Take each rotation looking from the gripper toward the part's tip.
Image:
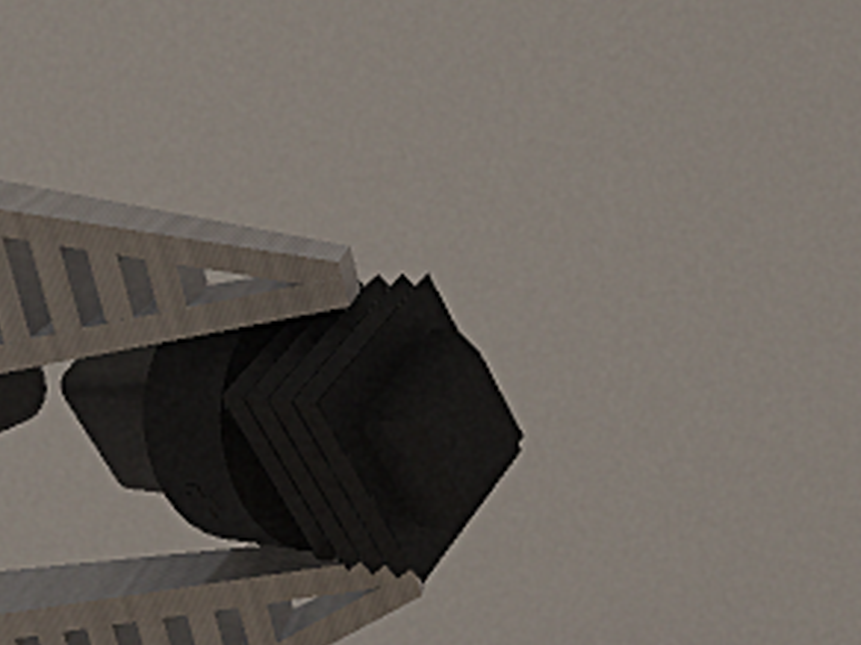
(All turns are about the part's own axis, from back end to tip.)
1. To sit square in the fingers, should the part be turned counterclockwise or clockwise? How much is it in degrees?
Counterclockwise, 19°
